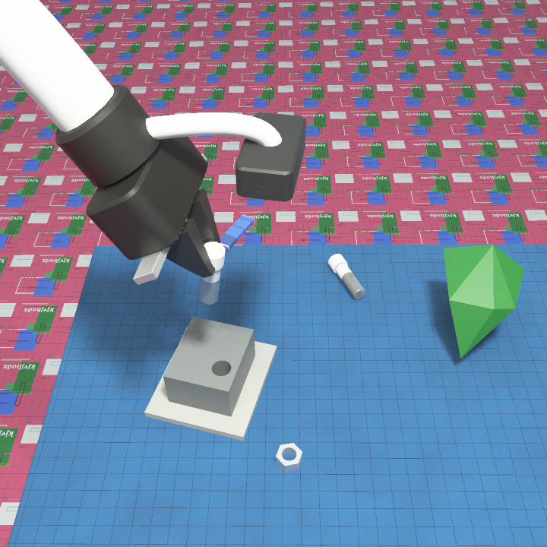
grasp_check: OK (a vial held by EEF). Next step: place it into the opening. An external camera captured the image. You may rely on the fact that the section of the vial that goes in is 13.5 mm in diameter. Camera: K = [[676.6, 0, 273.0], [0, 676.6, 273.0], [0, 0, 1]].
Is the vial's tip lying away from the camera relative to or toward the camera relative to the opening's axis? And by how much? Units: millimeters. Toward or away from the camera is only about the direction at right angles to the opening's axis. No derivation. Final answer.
4 mm away
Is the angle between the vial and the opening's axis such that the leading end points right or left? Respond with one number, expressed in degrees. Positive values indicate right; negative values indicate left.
-8
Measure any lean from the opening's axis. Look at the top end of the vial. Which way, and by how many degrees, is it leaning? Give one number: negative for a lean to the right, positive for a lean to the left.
-8°
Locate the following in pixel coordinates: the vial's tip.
[208, 298]
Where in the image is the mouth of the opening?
[221, 368]
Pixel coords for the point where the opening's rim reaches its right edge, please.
[231, 366]
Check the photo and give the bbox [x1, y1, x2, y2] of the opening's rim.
[211, 360, 231, 376]
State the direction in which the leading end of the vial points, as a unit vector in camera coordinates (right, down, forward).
[-0.13, 0.64, 0.75]
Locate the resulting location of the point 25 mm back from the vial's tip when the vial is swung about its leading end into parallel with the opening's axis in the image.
[206, 275]
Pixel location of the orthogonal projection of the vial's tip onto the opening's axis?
[213, 301]
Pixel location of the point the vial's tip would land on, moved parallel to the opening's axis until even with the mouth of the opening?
[217, 364]
